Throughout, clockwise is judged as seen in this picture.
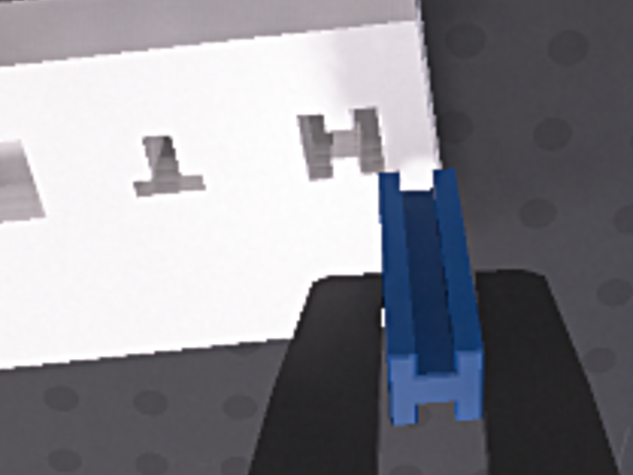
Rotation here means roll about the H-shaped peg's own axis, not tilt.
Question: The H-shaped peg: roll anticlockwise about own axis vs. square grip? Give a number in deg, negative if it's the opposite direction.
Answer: 0
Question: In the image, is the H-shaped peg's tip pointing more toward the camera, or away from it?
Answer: Away
